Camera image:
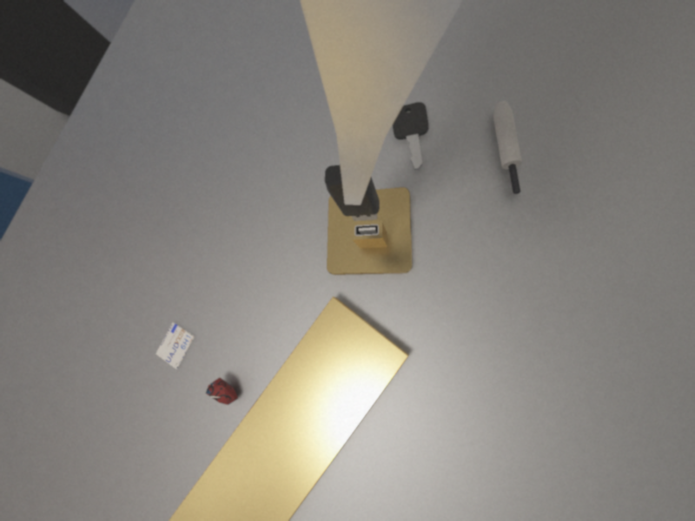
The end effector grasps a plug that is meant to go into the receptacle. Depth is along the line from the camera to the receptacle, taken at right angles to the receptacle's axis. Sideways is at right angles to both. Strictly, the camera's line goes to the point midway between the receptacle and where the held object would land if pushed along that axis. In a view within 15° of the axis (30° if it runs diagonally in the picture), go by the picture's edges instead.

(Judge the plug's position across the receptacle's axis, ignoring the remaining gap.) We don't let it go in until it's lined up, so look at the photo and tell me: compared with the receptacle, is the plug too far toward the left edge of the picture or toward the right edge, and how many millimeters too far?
Toward the right edge, 3.4 mm
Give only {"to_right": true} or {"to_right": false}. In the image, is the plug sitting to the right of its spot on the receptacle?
{"to_right": true}
